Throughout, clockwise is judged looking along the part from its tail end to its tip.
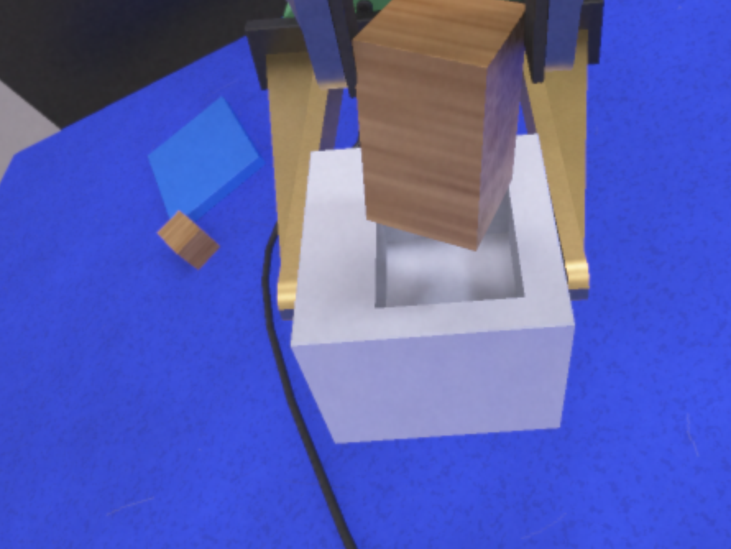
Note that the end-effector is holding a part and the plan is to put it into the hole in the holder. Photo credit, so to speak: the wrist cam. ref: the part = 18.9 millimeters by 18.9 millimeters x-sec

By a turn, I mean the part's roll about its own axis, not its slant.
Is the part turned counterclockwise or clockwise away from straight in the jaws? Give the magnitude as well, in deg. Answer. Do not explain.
Clockwise, 24°
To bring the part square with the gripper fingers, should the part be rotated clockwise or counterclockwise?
Counterclockwise
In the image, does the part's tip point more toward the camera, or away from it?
Away
